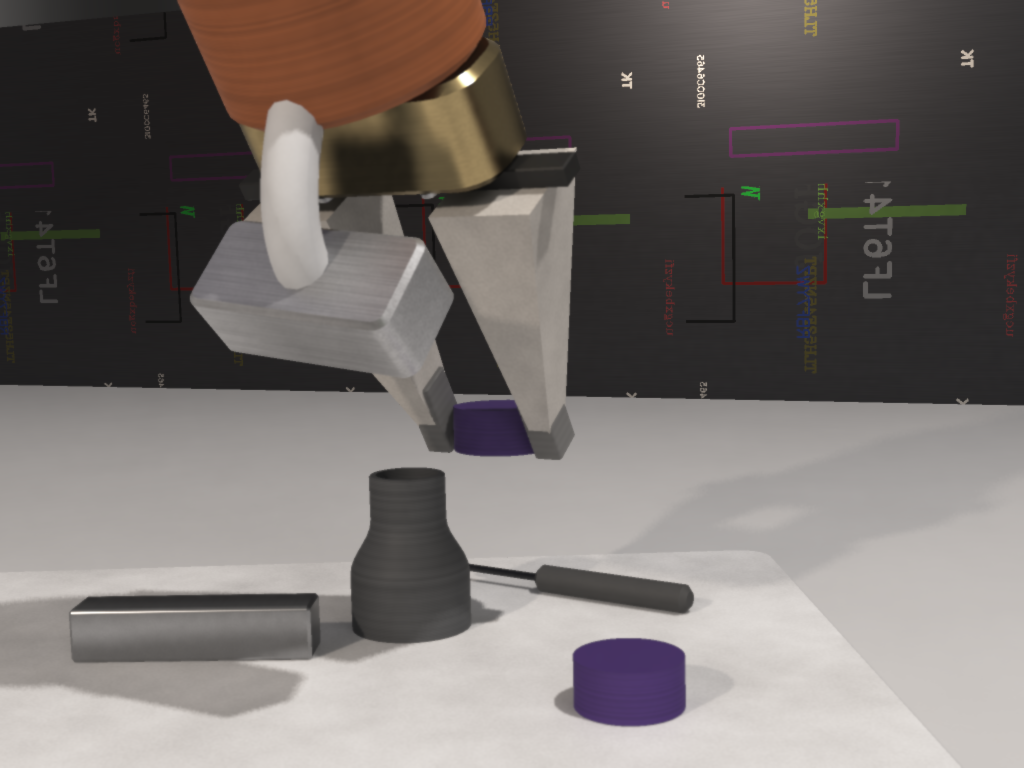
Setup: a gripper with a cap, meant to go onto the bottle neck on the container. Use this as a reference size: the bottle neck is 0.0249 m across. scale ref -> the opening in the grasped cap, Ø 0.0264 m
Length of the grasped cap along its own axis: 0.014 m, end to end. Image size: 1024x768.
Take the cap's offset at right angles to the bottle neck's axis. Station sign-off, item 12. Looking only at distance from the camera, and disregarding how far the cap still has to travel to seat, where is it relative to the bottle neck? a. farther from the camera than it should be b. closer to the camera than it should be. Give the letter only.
b
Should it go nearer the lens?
No
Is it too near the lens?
Yes
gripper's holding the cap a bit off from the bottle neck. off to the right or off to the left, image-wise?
to the right
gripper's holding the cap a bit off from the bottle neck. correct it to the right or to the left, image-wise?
to the left
